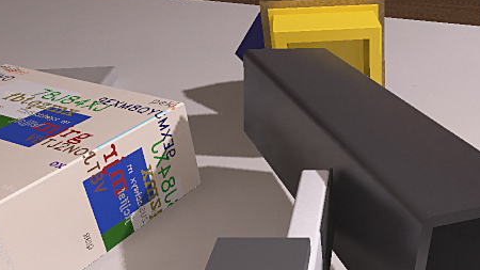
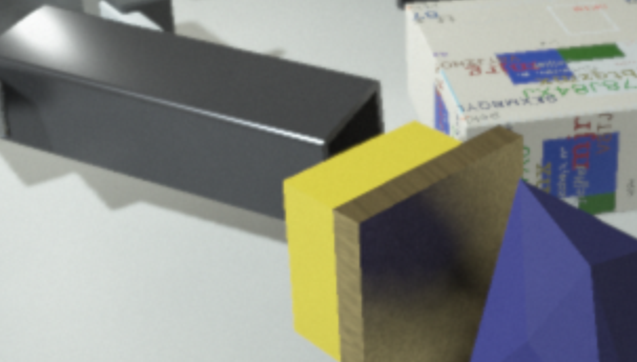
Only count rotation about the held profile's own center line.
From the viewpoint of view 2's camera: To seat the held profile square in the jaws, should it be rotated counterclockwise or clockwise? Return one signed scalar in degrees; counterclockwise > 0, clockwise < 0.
-7
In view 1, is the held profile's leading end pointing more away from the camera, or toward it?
away
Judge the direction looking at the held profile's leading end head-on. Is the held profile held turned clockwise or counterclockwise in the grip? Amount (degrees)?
counterclockwise, 7°
